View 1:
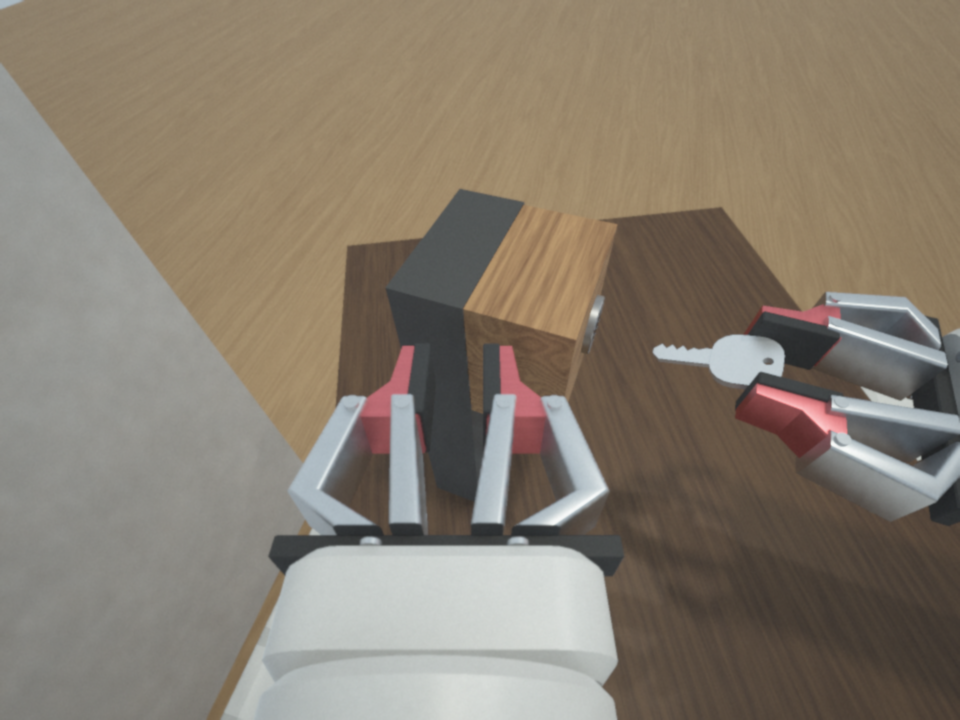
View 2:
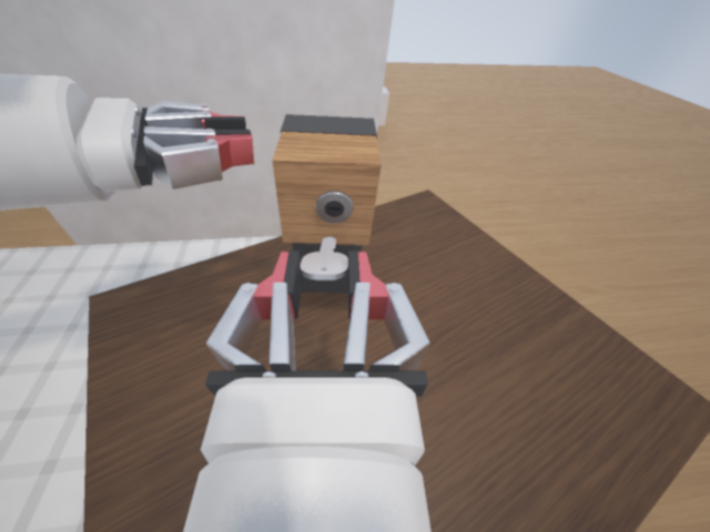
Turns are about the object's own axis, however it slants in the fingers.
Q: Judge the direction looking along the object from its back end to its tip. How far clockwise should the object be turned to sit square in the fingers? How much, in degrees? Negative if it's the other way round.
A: 0
